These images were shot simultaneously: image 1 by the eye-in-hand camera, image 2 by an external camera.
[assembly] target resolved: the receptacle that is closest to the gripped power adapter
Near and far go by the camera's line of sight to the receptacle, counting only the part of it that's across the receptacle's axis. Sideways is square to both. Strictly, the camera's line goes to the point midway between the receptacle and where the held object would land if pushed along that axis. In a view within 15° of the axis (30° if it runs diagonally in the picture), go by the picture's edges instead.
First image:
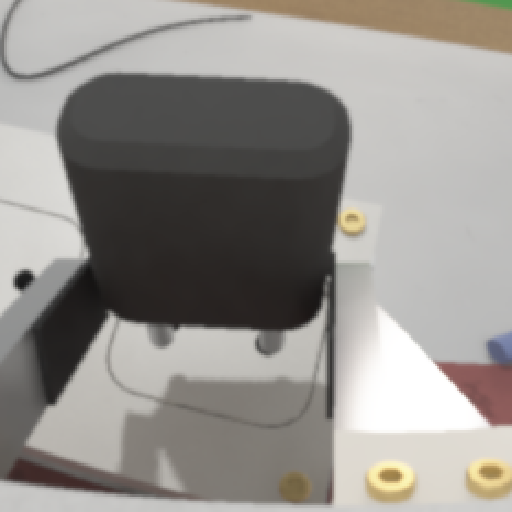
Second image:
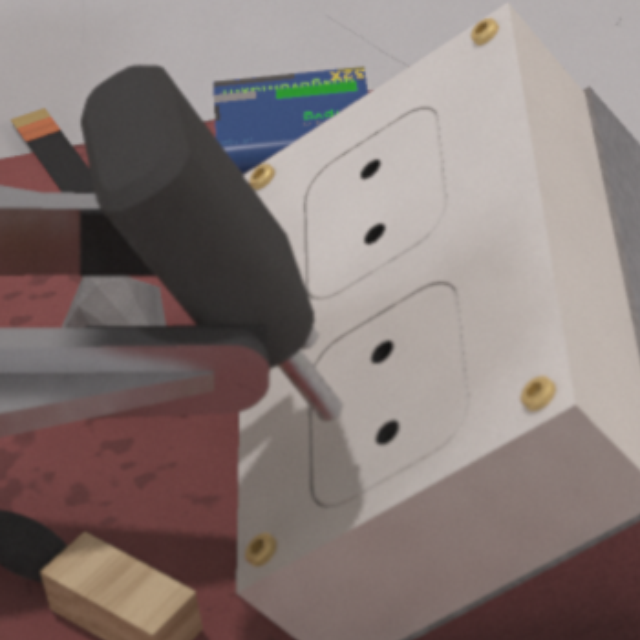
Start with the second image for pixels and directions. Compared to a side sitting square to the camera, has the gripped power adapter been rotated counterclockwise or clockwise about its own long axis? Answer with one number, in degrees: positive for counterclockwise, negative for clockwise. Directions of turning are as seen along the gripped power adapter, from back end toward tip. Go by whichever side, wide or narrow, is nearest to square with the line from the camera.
-11.9

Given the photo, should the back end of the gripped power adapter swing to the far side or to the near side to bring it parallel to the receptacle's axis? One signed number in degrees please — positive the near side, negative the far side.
-4.5

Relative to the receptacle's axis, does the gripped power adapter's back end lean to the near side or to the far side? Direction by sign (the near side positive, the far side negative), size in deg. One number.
4.5

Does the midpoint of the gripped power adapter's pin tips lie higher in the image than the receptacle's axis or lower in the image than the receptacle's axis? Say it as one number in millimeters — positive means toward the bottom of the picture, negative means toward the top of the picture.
5

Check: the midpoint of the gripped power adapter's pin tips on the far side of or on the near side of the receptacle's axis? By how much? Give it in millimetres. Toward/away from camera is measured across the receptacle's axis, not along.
1 mm to the far side

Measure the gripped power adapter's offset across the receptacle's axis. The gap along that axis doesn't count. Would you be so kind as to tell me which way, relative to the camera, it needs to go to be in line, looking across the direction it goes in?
Toward the camera

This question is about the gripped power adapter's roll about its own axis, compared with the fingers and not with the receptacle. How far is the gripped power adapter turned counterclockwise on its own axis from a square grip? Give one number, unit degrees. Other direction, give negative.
1.6

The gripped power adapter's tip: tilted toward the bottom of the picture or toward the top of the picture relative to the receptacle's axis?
down

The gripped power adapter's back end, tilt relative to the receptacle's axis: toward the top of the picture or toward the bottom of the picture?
up

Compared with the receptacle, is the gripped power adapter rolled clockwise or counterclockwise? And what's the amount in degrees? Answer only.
11.8° counterclockwise

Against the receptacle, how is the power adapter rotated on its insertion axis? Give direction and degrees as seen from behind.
Anticlockwise 11.8°
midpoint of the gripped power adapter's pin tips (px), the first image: x=216, y=341
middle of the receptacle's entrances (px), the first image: x=218, y=332
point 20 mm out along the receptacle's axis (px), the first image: x=209, y=293
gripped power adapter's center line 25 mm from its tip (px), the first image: x=210, y=262
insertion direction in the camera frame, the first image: [-0.07, 0.53, 0.84]
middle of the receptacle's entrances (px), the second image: x=384, y=391
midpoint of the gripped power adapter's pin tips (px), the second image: x=320, y=376
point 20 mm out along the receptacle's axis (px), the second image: x=307, y=319
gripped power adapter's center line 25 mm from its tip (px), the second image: x=238, y=271
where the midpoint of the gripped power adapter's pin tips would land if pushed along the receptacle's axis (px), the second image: x=361, y=413
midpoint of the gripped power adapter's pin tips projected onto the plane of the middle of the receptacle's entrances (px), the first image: x=221, y=358
